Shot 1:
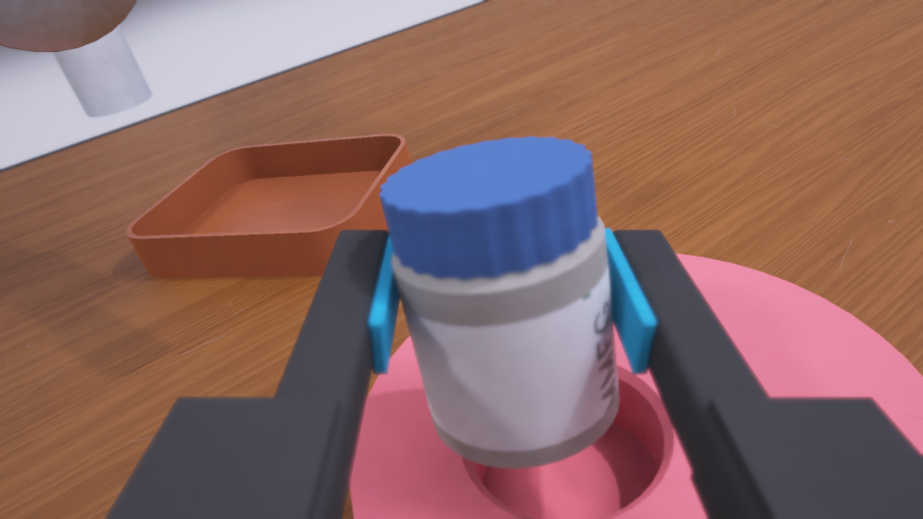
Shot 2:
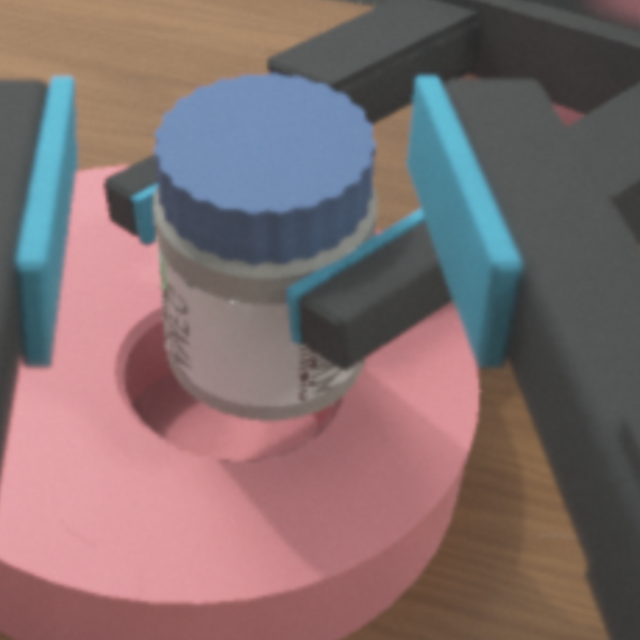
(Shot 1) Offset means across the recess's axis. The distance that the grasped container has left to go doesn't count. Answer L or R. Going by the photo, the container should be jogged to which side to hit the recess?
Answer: R
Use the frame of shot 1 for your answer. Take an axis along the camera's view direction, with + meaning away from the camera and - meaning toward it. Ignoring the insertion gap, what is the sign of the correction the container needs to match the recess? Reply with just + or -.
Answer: +
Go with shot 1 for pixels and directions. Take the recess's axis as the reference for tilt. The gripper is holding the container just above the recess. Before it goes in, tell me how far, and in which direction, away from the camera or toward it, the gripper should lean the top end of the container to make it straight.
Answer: 8 degrees, toward the camera
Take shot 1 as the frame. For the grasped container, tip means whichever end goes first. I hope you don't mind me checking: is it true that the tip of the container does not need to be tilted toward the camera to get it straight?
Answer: Yes
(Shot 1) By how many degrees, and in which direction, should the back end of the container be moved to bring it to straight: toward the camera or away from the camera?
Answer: 8°, toward the camera
